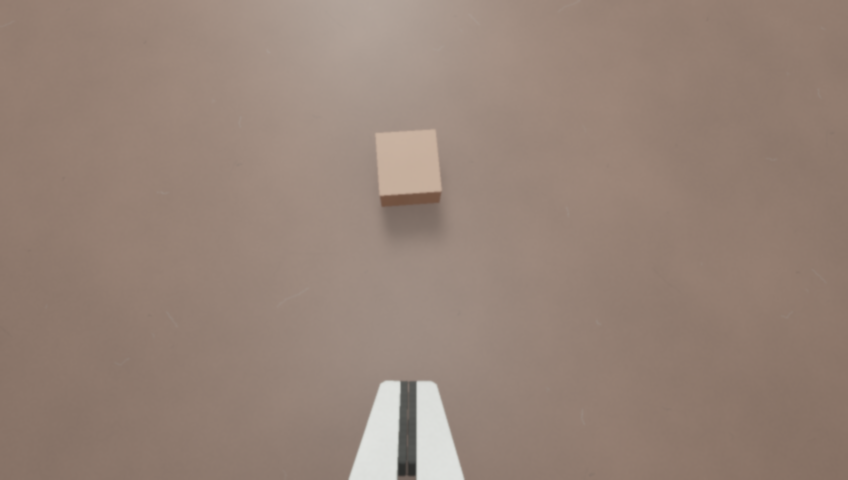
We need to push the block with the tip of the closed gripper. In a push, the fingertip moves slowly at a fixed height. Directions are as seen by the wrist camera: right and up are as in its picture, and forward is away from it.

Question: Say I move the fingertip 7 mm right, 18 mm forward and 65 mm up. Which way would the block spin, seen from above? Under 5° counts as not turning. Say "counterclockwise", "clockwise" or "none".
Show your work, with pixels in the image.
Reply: The push goes from (408, 387) to (431, 179).
In the image, it goes mostly up.
The center of mass is at (408, 168).
The push's line passes right of the center of mass.
Pushing up, right of the center of mass, turns it counterclockwise.
Answer: counterclockwise
